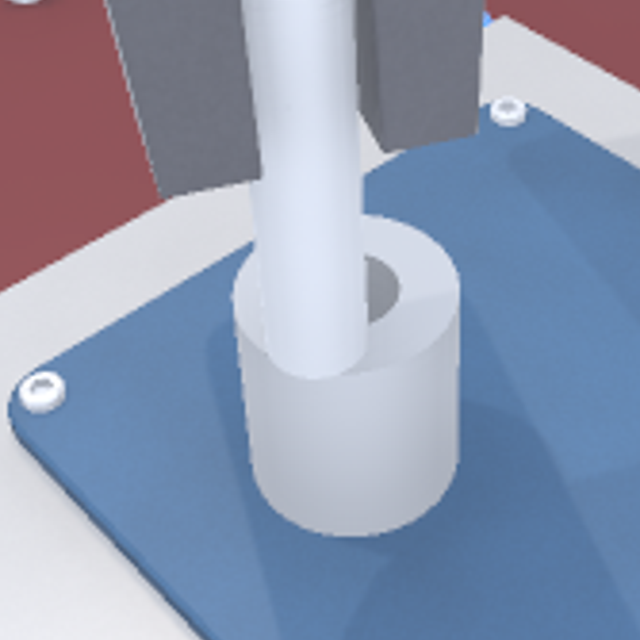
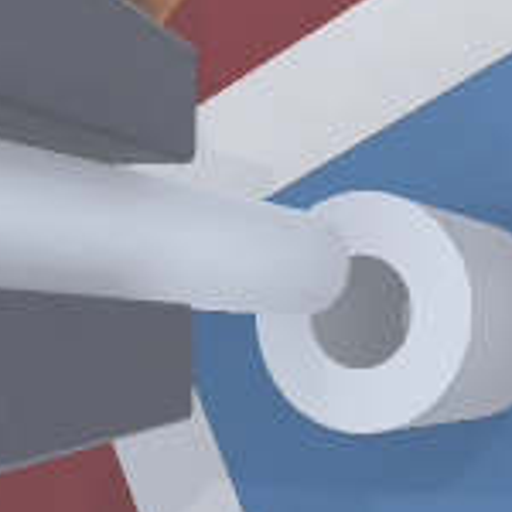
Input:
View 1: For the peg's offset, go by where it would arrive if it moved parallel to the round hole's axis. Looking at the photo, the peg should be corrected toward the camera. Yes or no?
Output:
No
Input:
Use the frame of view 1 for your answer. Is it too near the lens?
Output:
Yes
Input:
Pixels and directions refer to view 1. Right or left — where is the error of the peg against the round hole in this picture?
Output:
Left
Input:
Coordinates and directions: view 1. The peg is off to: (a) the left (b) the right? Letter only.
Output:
a
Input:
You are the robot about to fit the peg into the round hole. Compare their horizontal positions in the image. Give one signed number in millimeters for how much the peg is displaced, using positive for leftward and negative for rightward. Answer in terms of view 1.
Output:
+3.6 mm
